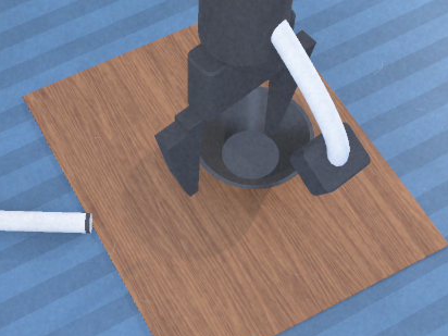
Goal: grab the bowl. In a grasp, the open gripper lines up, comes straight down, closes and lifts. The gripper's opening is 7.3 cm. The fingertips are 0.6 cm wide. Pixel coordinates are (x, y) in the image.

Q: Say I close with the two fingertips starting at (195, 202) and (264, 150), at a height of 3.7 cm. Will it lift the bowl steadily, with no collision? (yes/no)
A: no
